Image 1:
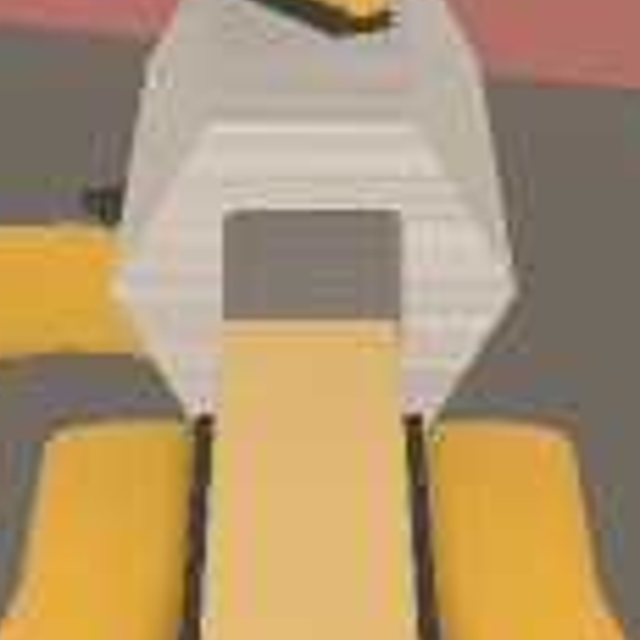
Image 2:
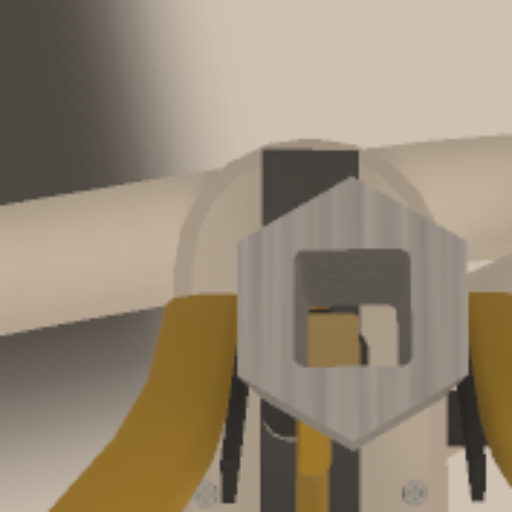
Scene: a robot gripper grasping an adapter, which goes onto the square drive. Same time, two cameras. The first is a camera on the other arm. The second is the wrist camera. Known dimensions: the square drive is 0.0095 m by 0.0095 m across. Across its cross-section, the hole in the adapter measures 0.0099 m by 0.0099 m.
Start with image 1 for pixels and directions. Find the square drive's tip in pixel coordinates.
(309, 400)
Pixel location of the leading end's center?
(312, 294)
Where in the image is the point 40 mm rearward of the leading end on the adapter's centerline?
(313, 83)
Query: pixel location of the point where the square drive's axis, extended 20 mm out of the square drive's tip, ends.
(309, 263)
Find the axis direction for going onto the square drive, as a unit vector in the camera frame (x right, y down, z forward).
[0.00, 0.42, -0.91]
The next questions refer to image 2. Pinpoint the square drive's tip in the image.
(318, 355)
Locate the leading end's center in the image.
(352, 349)
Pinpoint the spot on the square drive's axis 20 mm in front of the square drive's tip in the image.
(319, 341)
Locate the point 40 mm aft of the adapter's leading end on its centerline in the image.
(352, 314)
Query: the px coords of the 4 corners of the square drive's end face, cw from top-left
(276, 314), (359, 314), (359, 396), (276, 397)
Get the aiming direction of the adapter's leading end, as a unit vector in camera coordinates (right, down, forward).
[-0.02, 0.13, 0.99]
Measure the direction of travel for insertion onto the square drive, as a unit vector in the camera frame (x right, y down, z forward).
[-0.05, 0.12, 0.99]
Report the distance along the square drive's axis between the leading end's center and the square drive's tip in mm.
6 mm
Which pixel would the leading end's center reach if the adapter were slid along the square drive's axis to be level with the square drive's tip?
(351, 353)
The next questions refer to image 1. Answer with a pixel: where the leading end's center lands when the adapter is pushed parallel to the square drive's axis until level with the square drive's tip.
(312, 335)
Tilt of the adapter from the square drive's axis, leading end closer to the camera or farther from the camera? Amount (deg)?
closer, 2 deg
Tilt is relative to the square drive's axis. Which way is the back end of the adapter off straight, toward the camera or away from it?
Away from the camera, by 2°.
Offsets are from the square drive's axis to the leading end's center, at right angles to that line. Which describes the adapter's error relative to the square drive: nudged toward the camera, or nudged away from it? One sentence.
It's nudged toward the camera.
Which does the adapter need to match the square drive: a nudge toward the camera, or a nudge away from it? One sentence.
It needs a nudge away from the camera.
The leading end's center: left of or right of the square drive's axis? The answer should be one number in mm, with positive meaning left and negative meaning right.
0
